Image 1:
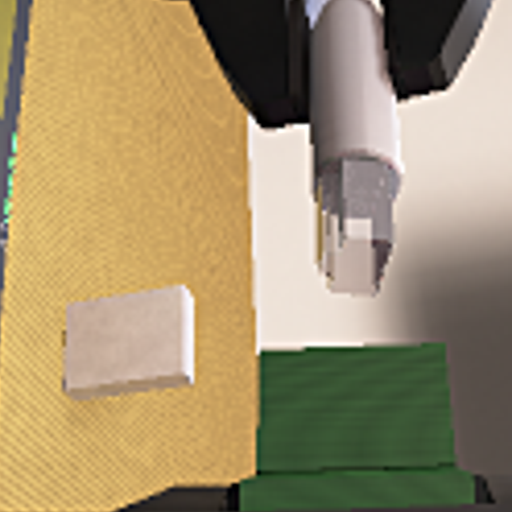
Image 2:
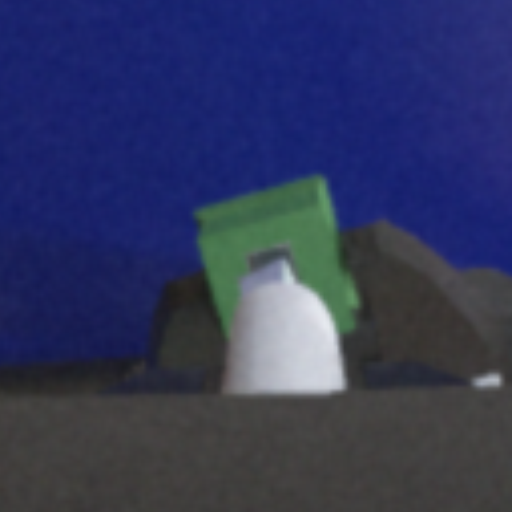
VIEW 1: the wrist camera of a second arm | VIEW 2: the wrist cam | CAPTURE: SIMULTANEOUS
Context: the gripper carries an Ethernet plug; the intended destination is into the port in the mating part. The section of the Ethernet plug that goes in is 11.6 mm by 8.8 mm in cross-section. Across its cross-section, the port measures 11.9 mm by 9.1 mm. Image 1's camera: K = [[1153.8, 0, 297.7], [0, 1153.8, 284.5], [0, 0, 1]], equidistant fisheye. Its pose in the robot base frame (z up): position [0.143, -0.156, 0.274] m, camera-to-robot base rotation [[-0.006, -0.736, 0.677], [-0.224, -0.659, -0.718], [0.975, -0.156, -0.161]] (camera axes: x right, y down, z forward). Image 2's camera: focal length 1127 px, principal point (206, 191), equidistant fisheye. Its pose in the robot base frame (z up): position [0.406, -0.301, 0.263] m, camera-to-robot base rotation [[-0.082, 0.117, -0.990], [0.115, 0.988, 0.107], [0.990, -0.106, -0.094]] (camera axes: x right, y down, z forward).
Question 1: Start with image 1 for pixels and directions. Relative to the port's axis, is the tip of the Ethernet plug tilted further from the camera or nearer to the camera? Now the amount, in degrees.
1° further
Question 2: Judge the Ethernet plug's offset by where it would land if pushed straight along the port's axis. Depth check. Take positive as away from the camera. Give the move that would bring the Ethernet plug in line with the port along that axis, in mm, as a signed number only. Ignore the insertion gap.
-2.6
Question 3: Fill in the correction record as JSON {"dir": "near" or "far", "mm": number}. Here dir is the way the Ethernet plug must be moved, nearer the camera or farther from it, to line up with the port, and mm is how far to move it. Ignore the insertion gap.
{"dir": "near", "mm": 2.6}
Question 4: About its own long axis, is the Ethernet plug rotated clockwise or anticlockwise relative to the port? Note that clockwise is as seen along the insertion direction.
Anticlockwise
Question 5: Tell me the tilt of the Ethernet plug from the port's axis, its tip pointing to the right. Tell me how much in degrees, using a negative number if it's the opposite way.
0
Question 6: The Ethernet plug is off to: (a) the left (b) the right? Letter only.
b
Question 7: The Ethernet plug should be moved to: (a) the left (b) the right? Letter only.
a
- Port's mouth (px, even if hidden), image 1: (353, 400)
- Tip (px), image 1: (360, 268)
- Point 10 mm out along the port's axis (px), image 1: (351, 334)
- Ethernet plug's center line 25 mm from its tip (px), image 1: (354, 139)
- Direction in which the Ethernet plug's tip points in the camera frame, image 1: [0.00, 0.77, -0.64]
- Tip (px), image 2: (282, 302)
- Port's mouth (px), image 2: (277, 284)
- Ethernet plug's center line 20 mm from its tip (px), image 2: (283, 344)
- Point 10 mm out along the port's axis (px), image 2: (277, 299)
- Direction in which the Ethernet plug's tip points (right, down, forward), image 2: [0.06, -0.17, 0.98]
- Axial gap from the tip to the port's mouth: 23.1 mm
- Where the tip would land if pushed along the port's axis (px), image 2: (281, 267)
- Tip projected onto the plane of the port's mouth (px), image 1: (366, 412)
